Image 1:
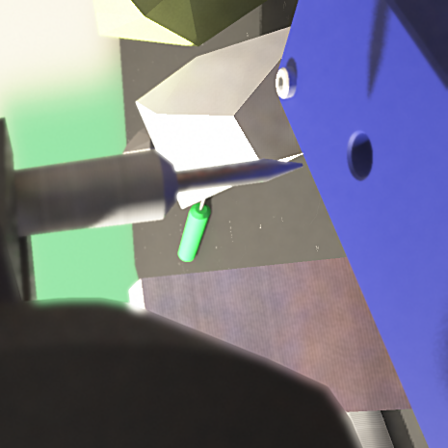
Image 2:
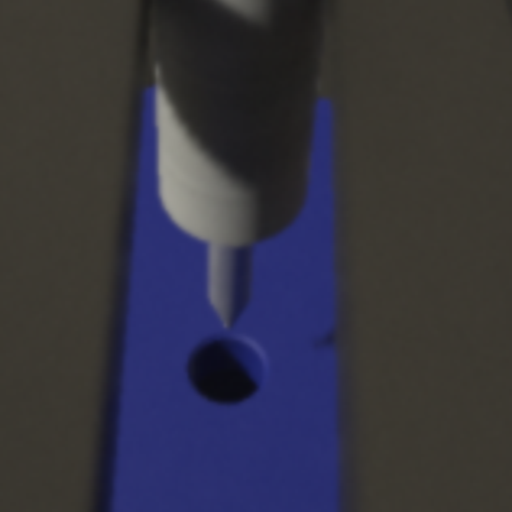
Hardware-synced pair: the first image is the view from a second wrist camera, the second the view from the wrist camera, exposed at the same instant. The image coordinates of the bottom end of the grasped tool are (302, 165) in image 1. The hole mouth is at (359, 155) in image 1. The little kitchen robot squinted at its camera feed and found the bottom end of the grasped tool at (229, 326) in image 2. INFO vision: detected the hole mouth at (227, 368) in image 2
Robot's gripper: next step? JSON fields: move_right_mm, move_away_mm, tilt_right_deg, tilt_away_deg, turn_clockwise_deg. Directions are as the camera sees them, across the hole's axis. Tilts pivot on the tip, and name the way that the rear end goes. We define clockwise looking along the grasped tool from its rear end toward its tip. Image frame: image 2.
{"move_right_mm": 0.0, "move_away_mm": 0.2, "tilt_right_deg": 0, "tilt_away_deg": 0, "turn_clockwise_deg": 0}
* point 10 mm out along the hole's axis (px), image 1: (271, 167)
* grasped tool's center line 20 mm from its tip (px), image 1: (137, 187)
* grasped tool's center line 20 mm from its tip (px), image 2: (234, 158)
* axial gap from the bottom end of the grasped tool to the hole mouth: 0.65 cm
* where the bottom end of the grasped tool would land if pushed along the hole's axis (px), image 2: (227, 371)
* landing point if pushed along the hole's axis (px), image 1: (360, 157)
